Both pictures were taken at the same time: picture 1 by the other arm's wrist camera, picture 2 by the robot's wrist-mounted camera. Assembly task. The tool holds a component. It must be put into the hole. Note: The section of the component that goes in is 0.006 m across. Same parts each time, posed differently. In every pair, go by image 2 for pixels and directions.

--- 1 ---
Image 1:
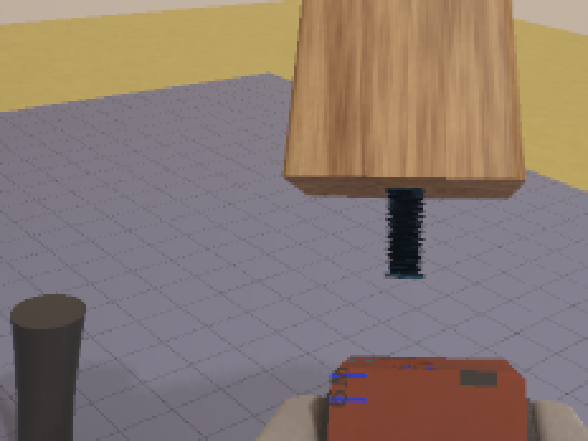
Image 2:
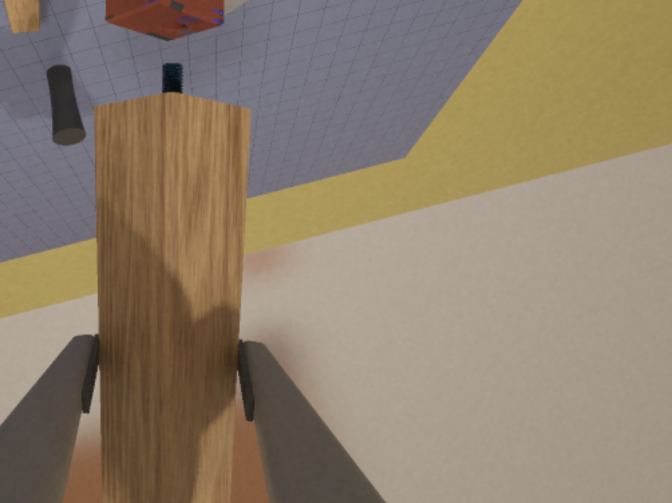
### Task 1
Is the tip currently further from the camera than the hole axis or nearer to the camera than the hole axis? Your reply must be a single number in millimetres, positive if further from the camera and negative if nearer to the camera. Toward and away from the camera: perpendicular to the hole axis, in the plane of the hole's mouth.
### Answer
0.0
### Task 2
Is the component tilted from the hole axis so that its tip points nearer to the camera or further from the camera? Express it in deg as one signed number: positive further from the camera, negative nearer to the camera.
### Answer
0
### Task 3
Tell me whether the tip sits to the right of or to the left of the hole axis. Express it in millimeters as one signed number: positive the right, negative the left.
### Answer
0.0
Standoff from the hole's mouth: 10.8 mm

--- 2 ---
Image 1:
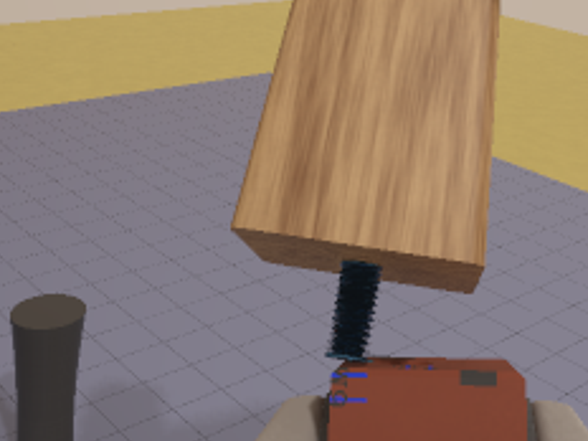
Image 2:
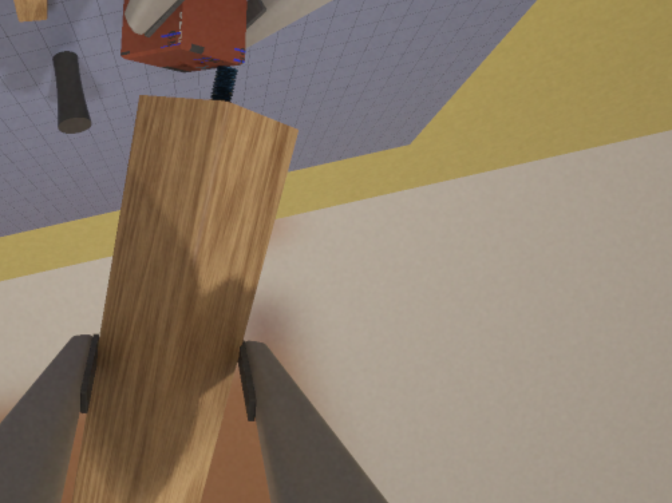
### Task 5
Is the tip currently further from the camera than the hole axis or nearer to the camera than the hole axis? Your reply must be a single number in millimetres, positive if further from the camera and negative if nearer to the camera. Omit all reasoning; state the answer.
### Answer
1.1
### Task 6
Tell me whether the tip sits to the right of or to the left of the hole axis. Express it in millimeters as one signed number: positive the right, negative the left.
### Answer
9.6
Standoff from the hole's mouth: 0.6 mm

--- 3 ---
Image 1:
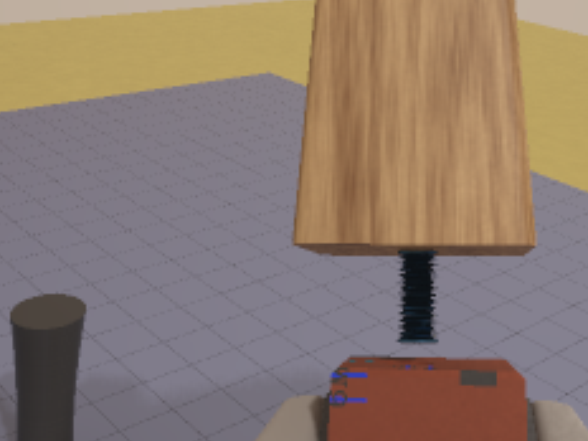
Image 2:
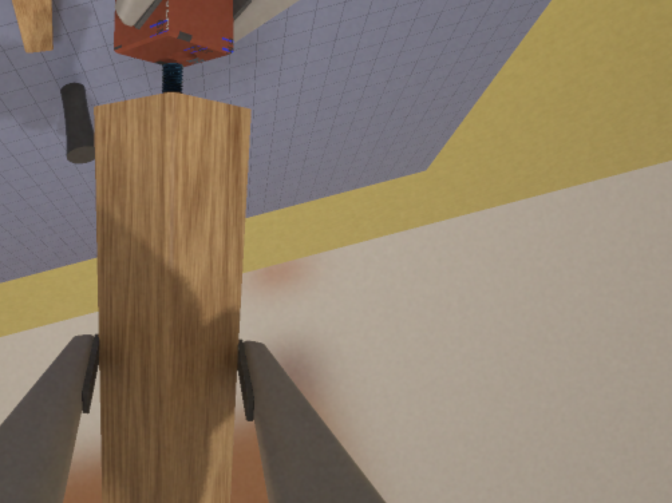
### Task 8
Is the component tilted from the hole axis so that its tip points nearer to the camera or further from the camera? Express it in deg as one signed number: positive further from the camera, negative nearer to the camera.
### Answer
-1
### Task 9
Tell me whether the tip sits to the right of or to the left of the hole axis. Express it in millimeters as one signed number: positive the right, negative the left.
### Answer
-2.6
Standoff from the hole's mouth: 2.5 mm

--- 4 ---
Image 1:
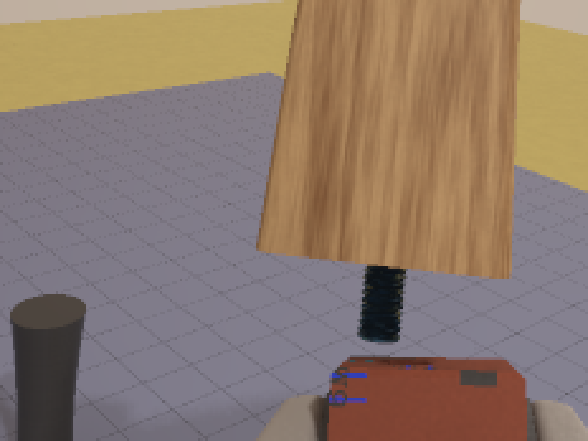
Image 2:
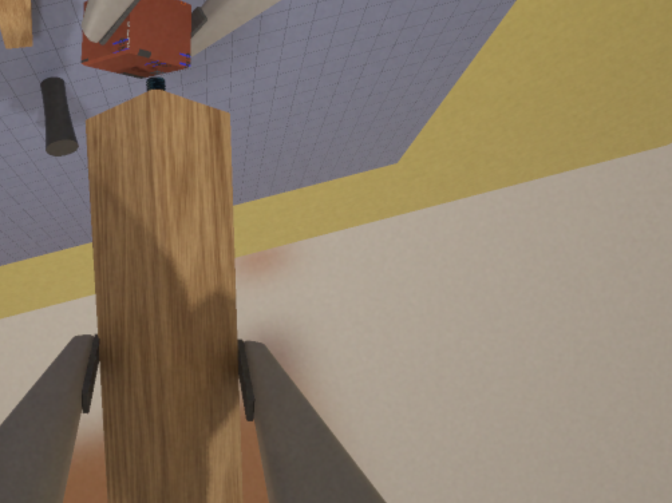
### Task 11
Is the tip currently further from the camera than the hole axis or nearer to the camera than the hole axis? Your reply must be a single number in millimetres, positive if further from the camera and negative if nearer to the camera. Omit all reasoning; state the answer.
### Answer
1.0
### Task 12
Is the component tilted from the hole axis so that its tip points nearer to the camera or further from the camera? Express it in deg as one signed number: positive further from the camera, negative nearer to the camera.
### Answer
11
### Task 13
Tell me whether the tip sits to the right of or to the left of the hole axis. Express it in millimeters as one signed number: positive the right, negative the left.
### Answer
3.6
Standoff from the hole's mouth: 3.1 mm
